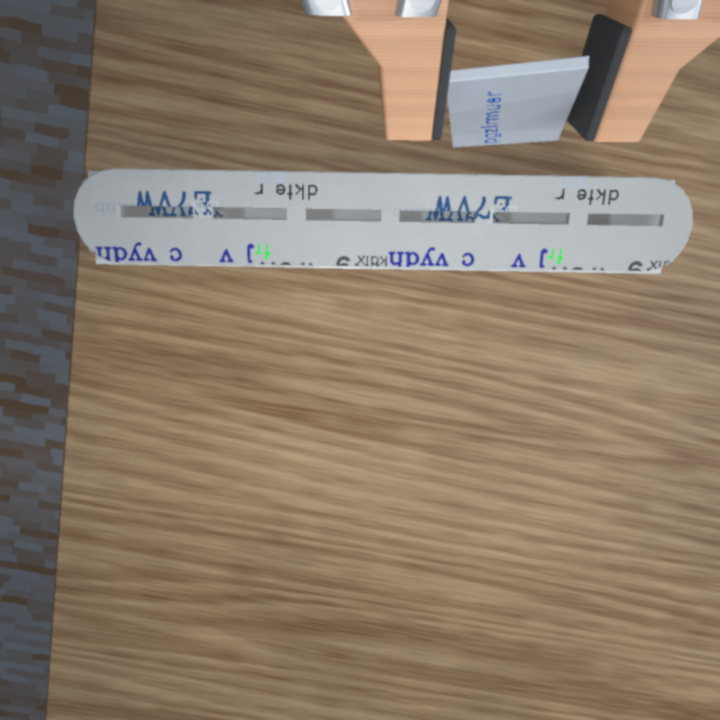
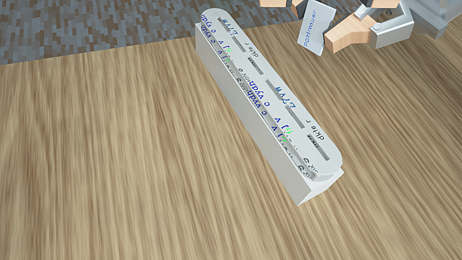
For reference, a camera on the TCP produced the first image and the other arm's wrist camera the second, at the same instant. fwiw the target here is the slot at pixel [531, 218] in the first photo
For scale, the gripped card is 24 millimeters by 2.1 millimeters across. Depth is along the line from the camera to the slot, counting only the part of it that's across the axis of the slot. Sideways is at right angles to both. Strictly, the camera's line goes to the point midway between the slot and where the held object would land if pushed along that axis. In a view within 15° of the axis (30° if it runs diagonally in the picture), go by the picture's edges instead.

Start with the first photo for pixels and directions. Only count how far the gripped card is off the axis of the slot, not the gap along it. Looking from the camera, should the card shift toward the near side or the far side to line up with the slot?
Far side

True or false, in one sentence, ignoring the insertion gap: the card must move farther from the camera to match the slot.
True, it must move farther from the camera.

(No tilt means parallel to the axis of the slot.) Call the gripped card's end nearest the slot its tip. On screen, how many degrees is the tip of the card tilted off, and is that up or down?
15°, down

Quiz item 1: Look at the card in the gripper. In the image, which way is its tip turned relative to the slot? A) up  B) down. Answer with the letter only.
B

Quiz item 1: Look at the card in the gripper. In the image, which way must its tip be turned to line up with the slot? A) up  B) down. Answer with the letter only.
A

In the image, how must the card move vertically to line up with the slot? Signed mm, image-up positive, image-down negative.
-22.9 mm

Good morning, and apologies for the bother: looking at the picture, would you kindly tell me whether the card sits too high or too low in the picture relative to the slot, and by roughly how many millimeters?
Too high, by 22.9 mm

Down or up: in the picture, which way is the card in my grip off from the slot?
up

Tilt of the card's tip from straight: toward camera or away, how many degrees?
Away, 11°

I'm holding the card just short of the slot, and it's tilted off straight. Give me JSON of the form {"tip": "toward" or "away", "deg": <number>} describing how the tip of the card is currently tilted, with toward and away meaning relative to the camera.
{"tip": "away", "deg": 11}
